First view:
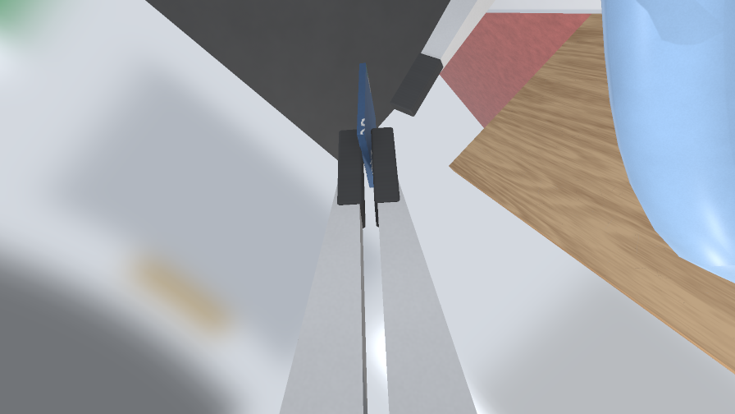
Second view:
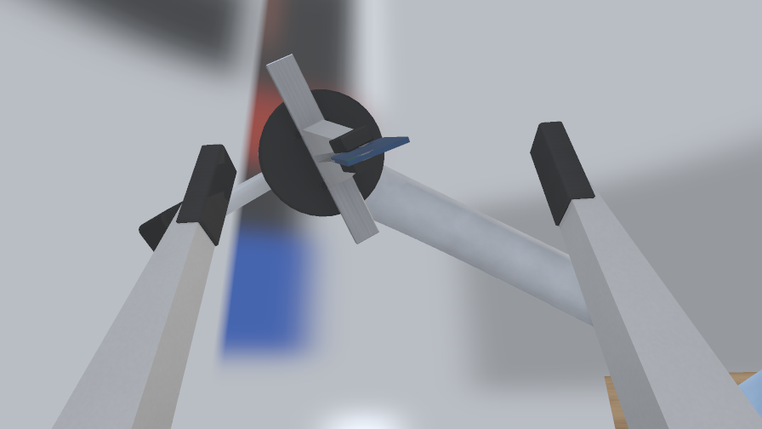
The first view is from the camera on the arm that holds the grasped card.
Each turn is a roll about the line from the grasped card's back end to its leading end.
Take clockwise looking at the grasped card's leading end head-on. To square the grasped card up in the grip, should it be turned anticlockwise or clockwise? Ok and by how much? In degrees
5° anticlockwise
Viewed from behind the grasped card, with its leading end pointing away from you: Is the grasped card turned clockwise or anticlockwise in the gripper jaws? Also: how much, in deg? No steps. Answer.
5° anticlockwise
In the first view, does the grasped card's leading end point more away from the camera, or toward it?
Away
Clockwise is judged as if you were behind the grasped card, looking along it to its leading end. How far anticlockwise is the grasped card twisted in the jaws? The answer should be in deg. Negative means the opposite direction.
+5
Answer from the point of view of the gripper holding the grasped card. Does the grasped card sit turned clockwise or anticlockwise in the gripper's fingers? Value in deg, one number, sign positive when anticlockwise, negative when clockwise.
+5
